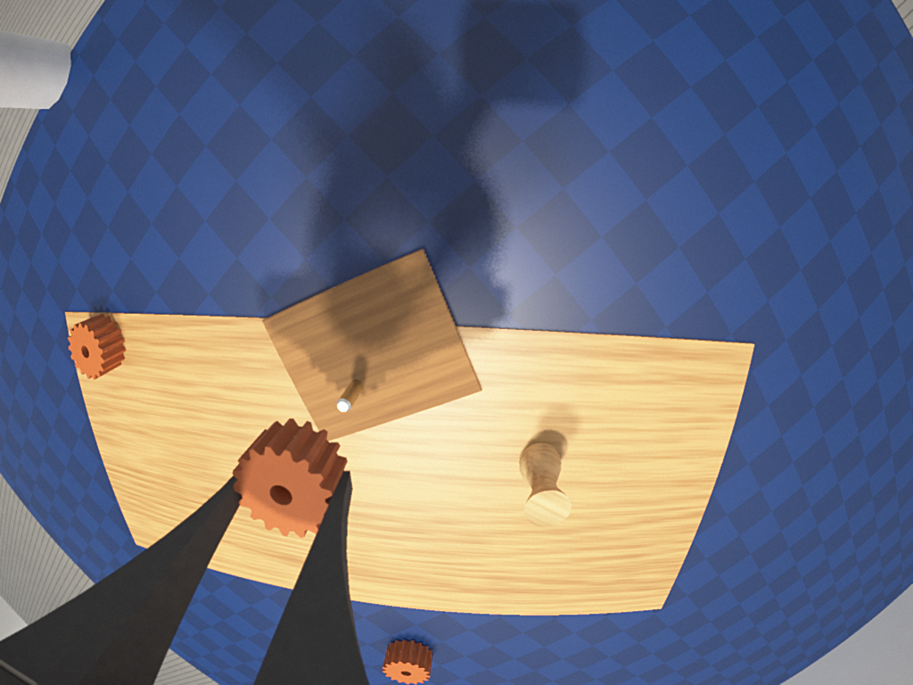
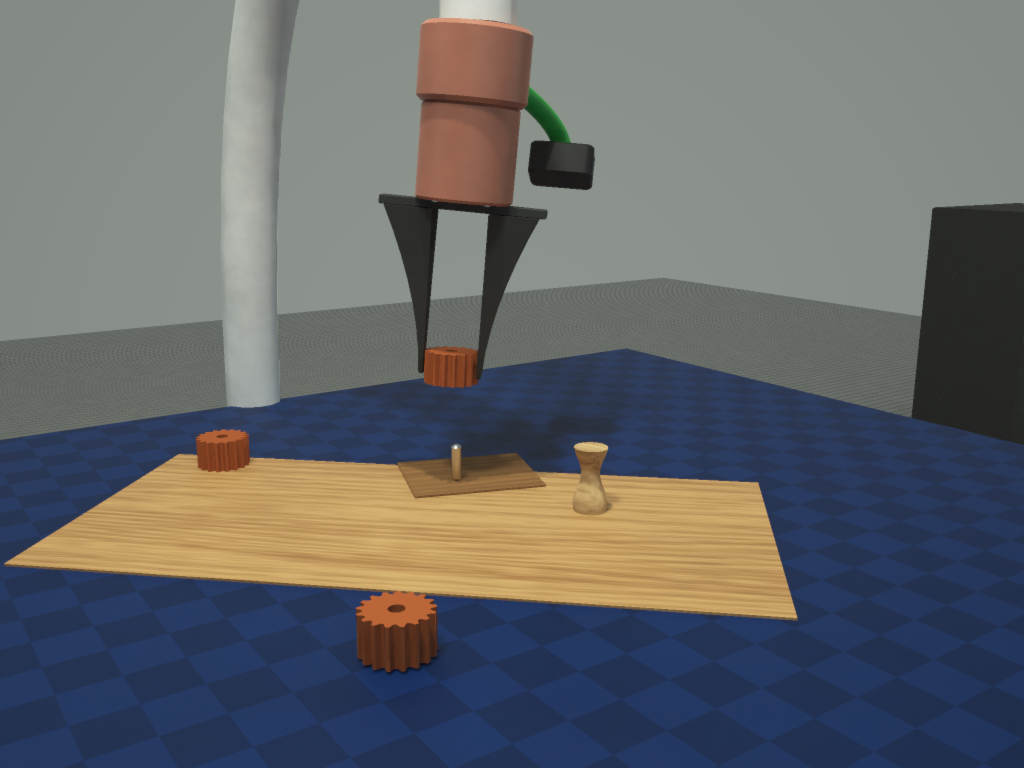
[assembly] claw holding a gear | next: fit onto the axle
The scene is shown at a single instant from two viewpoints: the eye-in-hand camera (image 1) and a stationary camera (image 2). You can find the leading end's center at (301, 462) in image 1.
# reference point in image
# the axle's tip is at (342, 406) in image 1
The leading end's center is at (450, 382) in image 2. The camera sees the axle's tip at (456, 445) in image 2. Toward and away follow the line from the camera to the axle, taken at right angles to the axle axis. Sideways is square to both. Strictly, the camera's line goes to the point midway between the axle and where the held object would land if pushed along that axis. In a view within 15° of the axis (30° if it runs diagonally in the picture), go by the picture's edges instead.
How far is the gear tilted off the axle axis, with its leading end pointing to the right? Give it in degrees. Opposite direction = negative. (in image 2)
-3
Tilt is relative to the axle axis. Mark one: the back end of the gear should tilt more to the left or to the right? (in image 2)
left
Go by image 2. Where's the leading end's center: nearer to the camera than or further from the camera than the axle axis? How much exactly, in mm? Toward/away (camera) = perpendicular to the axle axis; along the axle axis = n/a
1.1 mm nearer
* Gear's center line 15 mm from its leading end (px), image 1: (287, 484)
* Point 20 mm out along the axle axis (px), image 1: (328, 427)
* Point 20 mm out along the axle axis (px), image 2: (455, 417)
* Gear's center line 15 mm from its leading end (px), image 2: (451, 360)
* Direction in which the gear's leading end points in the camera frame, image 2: [-0.05, 0.98, 0.20]
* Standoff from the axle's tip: 45.5 mm
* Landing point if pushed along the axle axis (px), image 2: (451, 445)
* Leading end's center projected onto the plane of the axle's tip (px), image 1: (337, 409)
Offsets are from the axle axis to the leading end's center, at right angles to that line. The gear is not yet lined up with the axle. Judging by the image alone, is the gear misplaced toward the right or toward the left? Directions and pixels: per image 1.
Toward the left
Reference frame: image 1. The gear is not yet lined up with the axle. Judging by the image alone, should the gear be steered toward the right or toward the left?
Toward the right
